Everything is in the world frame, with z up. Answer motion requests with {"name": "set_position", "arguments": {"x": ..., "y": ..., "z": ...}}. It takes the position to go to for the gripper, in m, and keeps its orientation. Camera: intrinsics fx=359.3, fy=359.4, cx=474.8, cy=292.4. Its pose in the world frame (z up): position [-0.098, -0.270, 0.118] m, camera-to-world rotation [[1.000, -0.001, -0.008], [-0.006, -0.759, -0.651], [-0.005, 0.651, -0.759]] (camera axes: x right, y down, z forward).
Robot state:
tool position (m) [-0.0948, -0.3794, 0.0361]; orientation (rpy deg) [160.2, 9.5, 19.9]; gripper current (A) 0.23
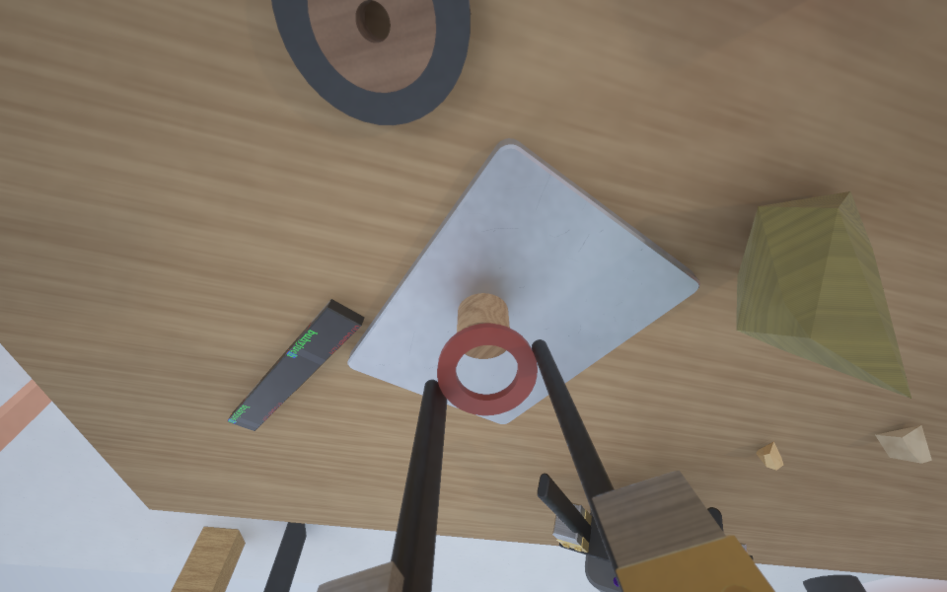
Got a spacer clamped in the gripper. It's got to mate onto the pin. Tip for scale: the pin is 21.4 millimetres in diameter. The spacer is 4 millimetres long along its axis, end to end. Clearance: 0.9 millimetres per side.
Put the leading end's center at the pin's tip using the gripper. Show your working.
Now at [-0.0948, -0.3794, 0.0361]
Move by [-0.0011, 0.0037, -0.0097]
x: -0.0948 - 0.0011 = -0.0959
y: -0.3794 + 0.0037 = -0.3757
z: 0.0361 - 0.0097 = 0.0264
So: {"name": "set_position", "arguments": {"x": -0.0959, "y": -0.3757, "z": 0.0264}}
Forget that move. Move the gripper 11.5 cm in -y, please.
{"name": "set_position", "arguments": {"x": -0.0948, "y": -0.4944, "z": 0.0361}}
